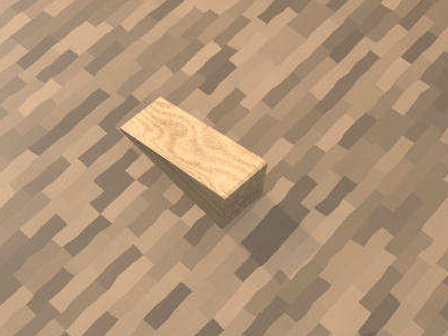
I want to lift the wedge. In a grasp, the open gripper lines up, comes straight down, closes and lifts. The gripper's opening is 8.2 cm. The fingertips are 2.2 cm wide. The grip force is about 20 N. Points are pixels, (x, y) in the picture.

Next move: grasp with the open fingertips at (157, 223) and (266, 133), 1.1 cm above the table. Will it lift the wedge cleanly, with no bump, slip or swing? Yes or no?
Yes
